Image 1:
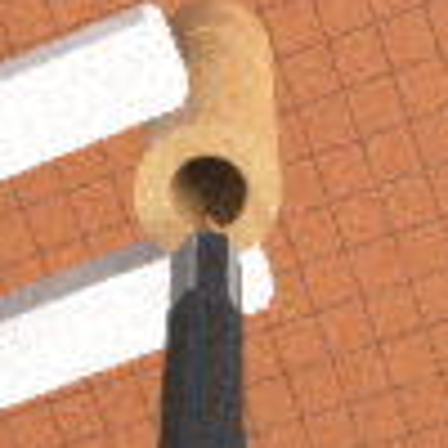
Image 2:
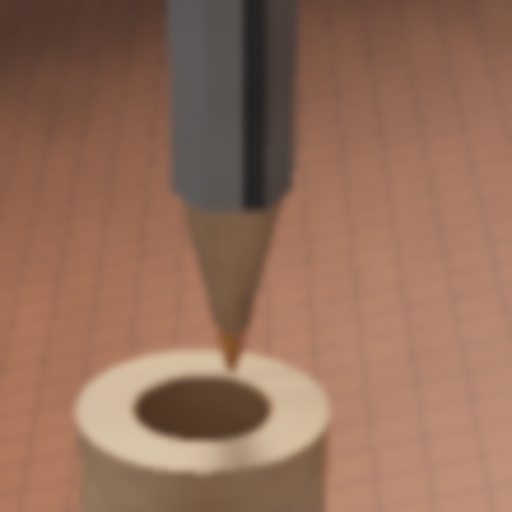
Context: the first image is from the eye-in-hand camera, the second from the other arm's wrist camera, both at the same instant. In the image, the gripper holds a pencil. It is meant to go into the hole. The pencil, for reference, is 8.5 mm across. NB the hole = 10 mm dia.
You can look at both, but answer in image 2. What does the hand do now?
Move the pencil 2.1 mm left and 0.8 mm away from the camera. Then guide it straight in.
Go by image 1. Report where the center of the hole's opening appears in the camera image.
(207, 194)
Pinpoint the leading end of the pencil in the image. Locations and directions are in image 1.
(207, 220)
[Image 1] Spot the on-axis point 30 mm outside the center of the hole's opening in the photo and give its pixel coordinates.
(204, 282)
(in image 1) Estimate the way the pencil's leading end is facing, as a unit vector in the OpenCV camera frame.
[0.03, -0.46, 0.89]
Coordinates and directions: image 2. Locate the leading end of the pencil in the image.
(231, 369)
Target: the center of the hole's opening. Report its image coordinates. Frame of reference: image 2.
(202, 407)
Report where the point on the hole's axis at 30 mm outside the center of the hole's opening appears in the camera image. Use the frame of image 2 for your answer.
(201, 8)
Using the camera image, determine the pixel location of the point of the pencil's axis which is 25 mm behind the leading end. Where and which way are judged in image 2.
(232, 33)
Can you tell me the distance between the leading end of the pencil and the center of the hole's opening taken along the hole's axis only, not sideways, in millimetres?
3.6 mm
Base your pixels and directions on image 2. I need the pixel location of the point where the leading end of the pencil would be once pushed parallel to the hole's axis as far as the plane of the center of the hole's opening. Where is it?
(231, 412)
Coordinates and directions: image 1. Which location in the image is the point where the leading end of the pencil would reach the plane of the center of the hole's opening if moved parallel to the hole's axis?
(207, 210)
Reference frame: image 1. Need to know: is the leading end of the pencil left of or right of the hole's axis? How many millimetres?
Right, 0.1 mm
